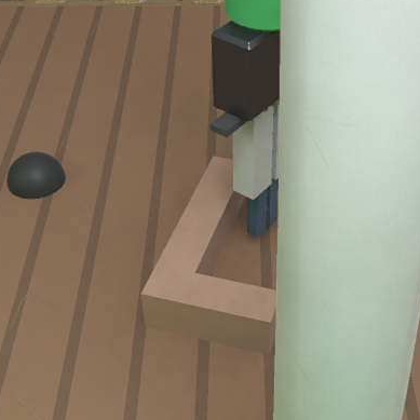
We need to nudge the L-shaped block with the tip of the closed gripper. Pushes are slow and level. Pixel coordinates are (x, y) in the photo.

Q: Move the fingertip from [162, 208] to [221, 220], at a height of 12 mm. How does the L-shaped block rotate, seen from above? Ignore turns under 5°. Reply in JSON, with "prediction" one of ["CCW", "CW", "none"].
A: {"prediction": "CW"}
